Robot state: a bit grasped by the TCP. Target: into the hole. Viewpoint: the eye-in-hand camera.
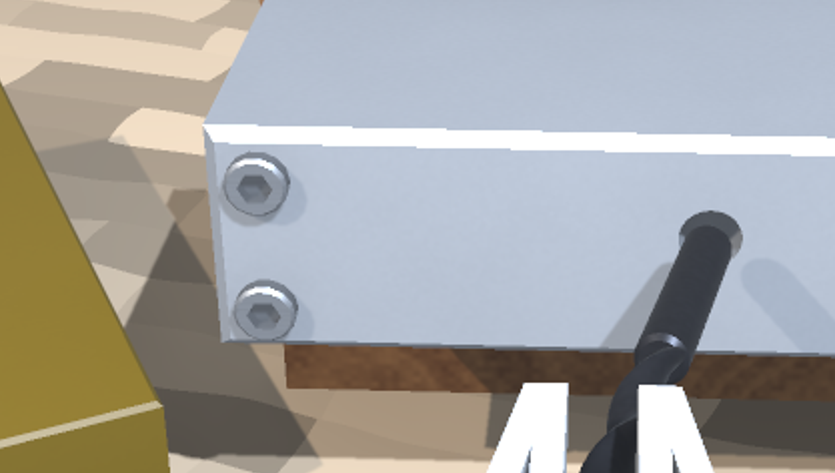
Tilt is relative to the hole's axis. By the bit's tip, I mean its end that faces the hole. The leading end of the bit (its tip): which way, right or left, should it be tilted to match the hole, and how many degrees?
Left, 10.4°
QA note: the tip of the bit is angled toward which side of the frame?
Right
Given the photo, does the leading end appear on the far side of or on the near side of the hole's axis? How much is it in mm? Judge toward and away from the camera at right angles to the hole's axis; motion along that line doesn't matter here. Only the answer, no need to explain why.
2 mm to the near side
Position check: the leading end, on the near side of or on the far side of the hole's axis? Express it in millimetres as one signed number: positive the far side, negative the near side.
-2
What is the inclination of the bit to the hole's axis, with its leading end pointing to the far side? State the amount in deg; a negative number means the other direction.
9.0
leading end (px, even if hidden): (708, 247)
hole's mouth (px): (710, 239)
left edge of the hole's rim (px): (678, 241)
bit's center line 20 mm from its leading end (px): (674, 329)
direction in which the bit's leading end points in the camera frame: [0.22, -0.29, 0.93]
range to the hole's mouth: 18.3 cm
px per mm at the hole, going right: 9.8
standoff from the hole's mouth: 6 mm
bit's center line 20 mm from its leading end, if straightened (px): (717, 359)
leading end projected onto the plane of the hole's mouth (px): (706, 218)
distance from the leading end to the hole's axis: 2 mm
